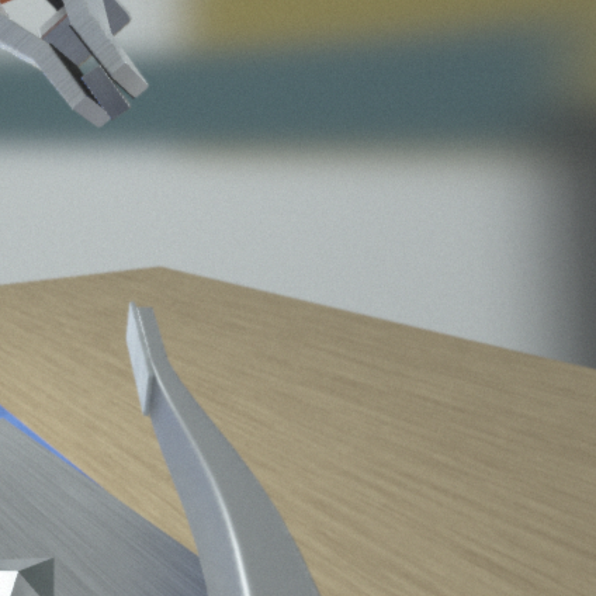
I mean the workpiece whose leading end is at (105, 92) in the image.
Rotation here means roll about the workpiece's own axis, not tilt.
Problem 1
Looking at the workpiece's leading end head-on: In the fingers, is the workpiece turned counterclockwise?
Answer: No
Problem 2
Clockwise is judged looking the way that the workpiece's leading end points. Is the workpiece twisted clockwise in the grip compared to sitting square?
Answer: No
